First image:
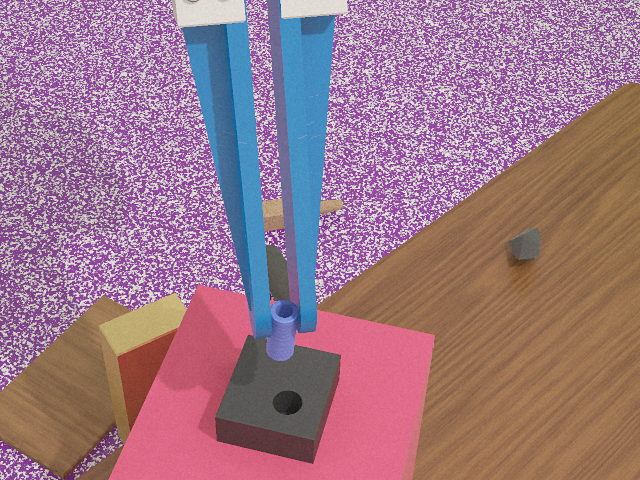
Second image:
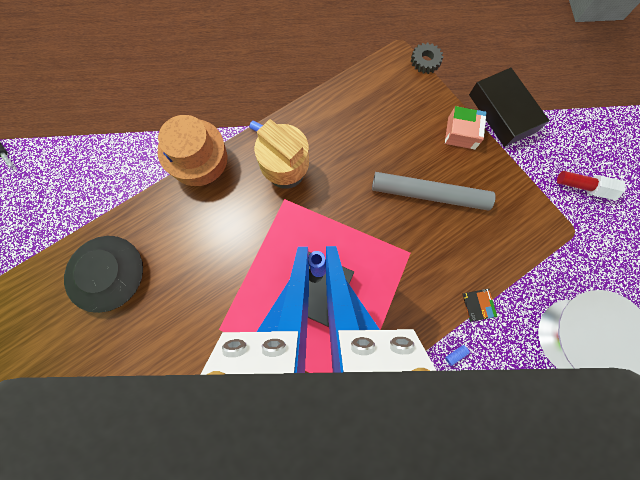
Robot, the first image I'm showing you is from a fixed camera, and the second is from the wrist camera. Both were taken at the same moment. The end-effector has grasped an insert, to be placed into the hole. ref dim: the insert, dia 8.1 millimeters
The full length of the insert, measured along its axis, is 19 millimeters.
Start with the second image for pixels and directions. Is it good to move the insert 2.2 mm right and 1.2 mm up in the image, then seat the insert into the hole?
No. That move goes the wrong way. Swing the insert's tail end 3 deg right and 4 deg down in the image, pivoting on its lower end. Shift the insert 2.2 mm left and 1.2 mm up in the image. Then guide it straight in.
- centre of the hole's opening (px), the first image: (287, 402)
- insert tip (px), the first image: (279, 349)
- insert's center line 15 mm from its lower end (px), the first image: (283, 319)
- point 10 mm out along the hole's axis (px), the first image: (287, 383)
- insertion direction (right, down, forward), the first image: [-0.03, 0.70, 0.71]
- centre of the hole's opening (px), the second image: (314, 274)
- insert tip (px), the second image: (318, 269)
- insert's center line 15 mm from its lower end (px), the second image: (317, 261)
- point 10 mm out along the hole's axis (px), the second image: (314, 271)
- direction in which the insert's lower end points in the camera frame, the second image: [0.05, 0.32, 0.95]
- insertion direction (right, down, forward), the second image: [0.00, 0.25, 0.97]
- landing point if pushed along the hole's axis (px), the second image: (318, 276)
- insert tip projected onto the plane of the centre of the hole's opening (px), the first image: (280, 400)
